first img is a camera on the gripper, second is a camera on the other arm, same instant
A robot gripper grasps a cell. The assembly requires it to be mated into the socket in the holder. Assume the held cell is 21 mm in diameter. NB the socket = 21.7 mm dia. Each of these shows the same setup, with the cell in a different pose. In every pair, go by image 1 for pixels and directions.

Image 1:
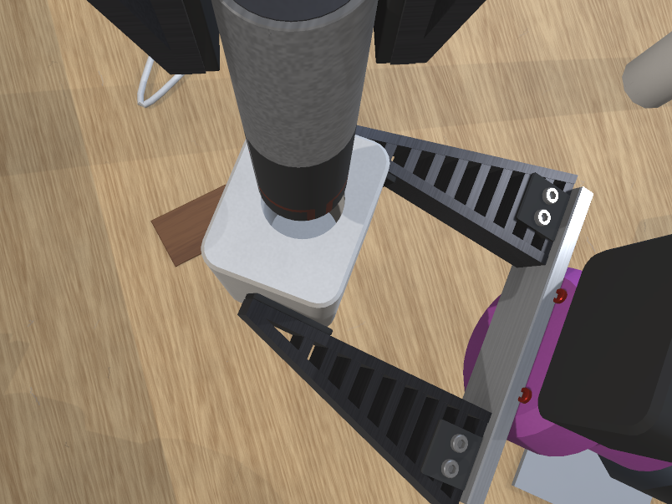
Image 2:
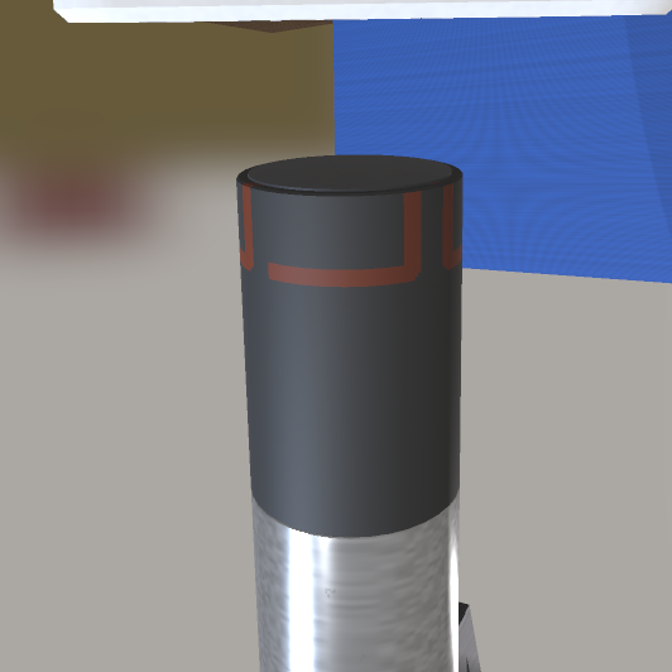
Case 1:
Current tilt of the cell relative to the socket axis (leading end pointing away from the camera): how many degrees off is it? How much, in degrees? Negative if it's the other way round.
0

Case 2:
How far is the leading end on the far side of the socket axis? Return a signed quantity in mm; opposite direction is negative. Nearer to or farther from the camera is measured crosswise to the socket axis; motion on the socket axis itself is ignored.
0

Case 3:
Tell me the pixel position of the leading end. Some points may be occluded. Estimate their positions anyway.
(301, 178)

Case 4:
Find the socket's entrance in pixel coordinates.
(302, 198)

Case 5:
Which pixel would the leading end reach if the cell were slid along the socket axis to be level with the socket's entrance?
(302, 198)

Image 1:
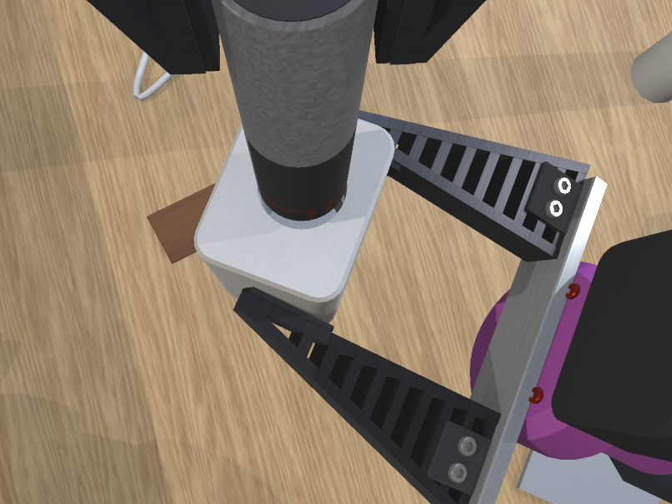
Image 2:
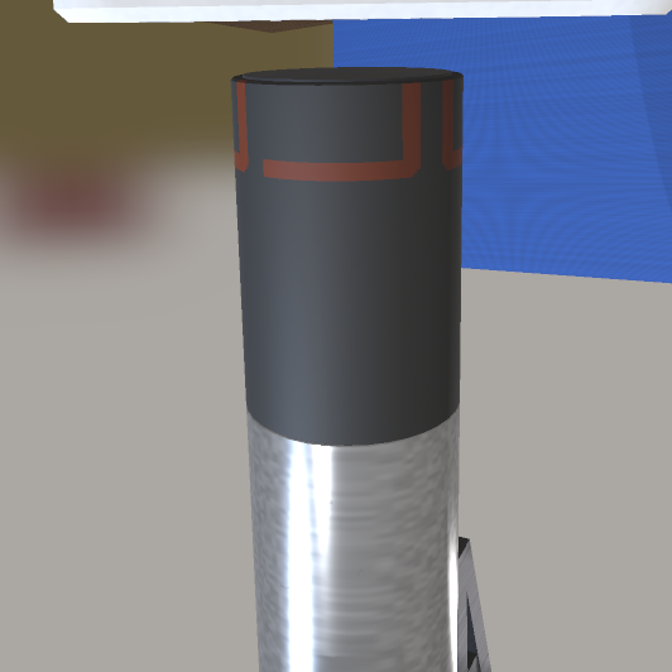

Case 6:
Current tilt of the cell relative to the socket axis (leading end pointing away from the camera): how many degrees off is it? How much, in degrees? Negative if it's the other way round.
0

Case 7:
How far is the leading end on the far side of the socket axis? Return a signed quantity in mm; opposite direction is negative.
0

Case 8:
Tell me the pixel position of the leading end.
(301, 178)

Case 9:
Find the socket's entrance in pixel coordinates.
(302, 185)

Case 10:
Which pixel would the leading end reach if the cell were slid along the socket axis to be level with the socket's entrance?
(302, 185)

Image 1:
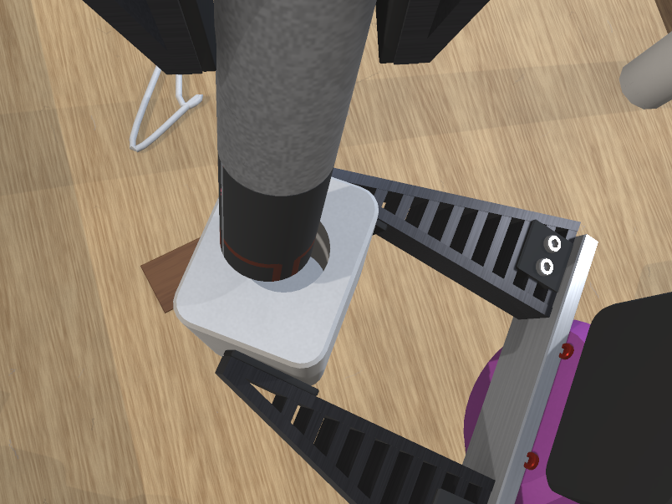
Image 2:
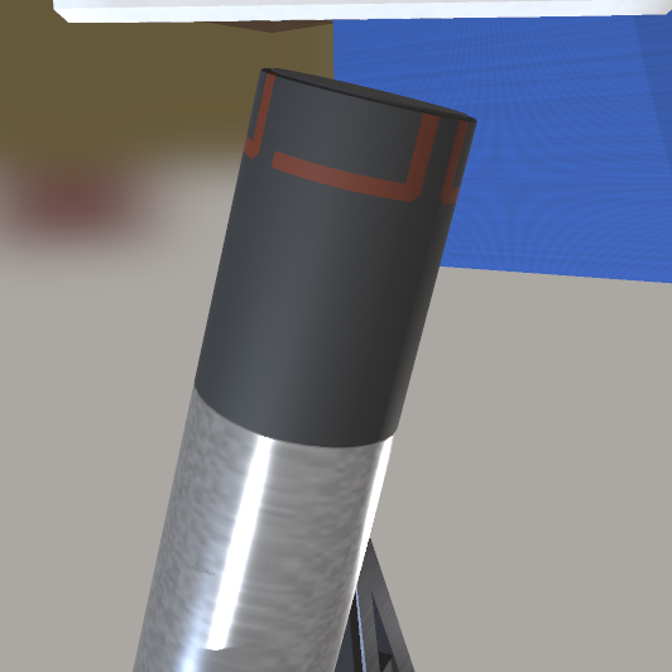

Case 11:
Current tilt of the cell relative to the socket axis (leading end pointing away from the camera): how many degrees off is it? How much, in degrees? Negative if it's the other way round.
-11

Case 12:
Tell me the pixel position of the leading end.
(266, 241)

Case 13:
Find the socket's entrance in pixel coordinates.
(284, 248)

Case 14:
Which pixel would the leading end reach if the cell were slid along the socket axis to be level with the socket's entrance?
(268, 250)
